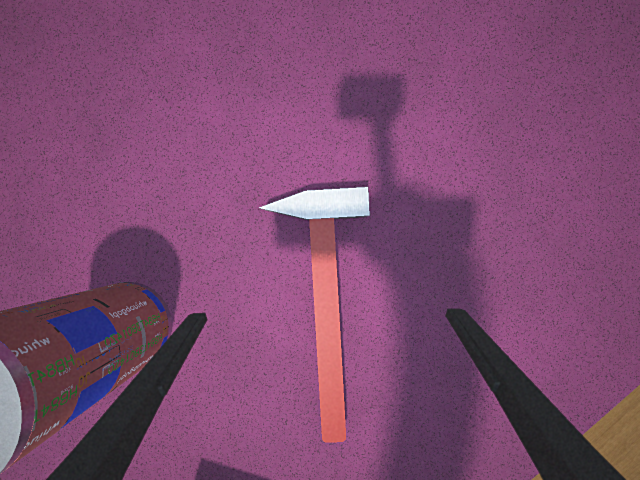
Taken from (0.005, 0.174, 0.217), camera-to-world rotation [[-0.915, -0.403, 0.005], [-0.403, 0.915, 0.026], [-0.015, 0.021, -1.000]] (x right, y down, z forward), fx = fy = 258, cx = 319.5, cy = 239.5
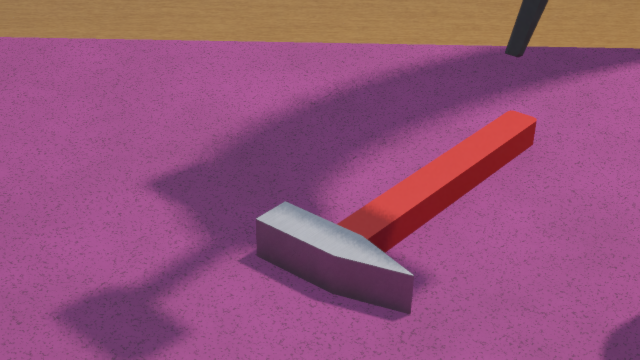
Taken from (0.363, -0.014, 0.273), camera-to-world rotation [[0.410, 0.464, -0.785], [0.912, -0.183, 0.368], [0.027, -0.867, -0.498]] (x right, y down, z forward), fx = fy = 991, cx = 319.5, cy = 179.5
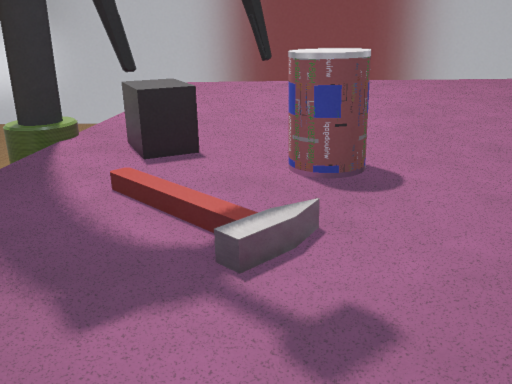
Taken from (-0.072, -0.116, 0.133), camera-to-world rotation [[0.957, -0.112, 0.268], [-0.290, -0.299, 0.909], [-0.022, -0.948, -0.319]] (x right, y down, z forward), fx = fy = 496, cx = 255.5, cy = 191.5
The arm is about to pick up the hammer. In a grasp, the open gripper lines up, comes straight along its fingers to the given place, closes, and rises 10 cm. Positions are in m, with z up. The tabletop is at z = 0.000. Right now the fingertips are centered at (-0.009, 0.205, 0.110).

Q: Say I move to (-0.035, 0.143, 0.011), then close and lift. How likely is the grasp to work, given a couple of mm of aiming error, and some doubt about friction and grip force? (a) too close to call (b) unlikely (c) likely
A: b

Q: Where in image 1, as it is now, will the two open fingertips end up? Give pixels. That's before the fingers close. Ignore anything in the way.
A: (323, 219) and (449, 216)

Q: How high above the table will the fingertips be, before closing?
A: 0.011 m

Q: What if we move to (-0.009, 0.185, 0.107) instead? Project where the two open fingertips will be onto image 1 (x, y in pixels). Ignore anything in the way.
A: (228, 272) and (461, 267)

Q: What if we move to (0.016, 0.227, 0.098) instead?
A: (152, 328) and (364, 325)

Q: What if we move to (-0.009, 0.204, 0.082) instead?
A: (231, 298) and (420, 295)

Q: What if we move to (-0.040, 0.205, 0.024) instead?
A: (295, 296) and (429, 294)
